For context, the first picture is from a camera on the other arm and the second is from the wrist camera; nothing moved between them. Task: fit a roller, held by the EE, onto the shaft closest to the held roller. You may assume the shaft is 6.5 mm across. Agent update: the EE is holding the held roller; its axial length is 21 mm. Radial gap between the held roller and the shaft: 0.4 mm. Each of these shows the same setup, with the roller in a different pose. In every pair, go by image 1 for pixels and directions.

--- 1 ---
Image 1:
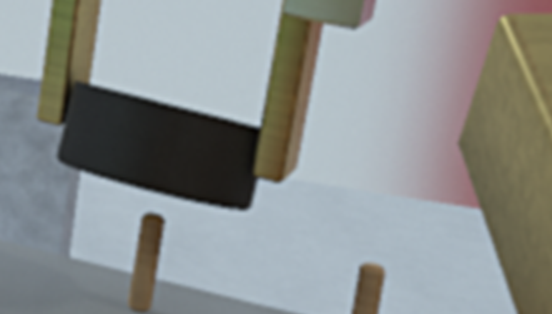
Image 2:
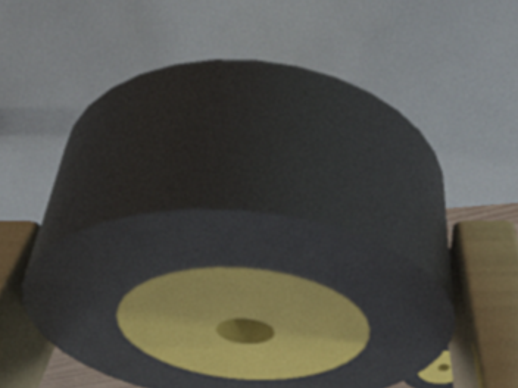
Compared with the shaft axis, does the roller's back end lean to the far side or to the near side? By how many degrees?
Far side, 6.5 deg

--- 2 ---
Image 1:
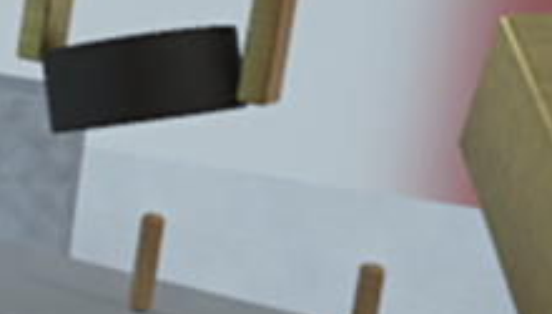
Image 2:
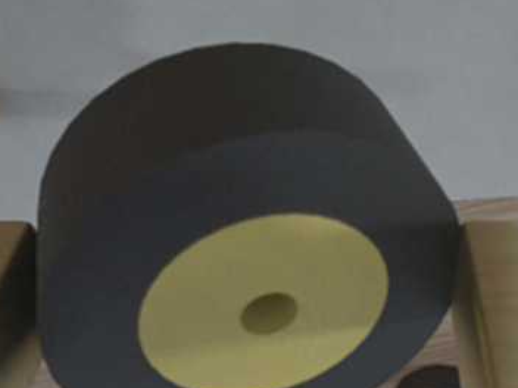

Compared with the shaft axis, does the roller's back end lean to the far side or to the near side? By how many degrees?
Far side, 6.6 deg

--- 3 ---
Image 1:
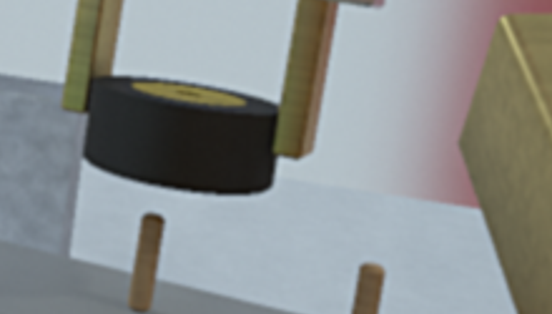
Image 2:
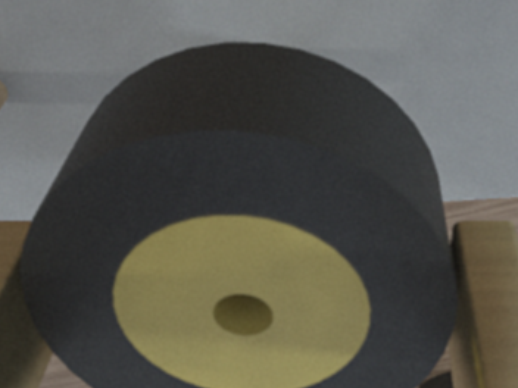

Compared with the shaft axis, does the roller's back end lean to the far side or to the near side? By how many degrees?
Near side, 1.3 deg
